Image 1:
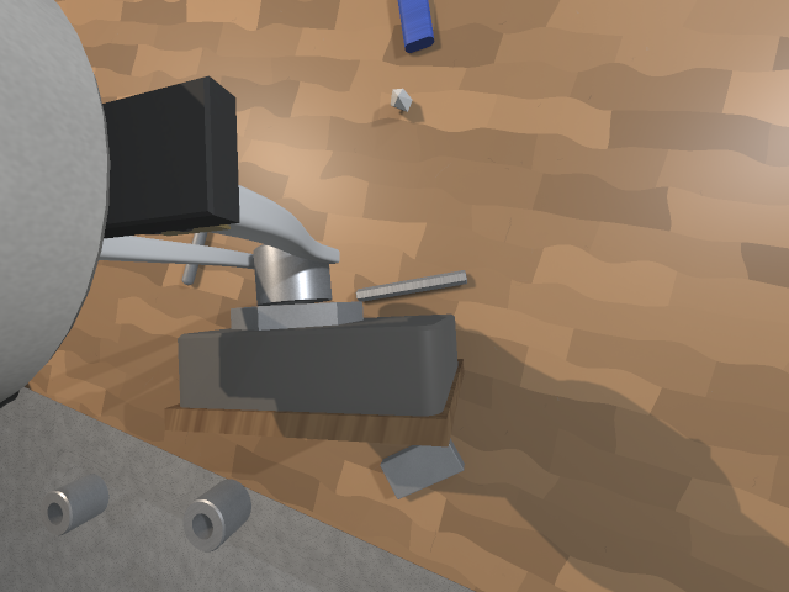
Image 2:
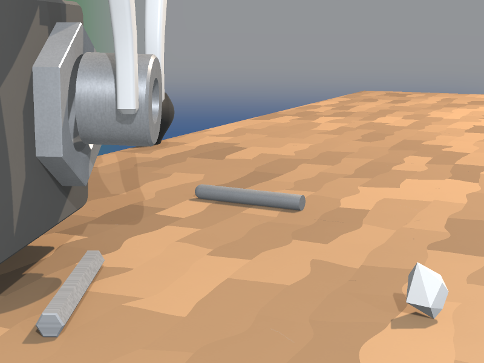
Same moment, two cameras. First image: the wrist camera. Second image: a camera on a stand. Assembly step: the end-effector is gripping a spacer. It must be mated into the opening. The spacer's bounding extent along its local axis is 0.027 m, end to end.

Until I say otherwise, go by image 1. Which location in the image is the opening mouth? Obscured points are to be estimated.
(299, 304)
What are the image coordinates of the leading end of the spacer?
(295, 302)
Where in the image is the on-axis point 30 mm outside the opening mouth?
(297, 246)
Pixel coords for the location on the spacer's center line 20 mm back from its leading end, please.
(292, 263)
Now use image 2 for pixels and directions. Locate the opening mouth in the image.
(84, 105)
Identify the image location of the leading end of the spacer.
(87, 98)
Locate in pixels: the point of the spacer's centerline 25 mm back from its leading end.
(150, 100)
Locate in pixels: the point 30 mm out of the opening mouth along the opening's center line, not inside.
(158, 107)
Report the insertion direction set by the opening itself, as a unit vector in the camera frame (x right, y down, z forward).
[-0.99, -0.03, 0.10]
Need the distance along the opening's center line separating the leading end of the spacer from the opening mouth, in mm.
1 mm
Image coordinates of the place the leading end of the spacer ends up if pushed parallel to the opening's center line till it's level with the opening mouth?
(84, 98)
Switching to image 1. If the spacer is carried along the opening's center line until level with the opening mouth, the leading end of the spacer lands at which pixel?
(296, 304)
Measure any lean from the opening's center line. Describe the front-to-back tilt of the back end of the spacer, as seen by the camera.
Leaning away from the camera
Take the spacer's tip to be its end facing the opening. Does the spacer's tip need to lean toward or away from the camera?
It needs to lean away from the camera.
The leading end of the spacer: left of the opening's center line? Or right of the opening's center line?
left
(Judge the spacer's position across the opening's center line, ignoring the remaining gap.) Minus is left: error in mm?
-2 mm
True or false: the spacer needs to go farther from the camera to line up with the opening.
True
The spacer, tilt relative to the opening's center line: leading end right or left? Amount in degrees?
right, 2°
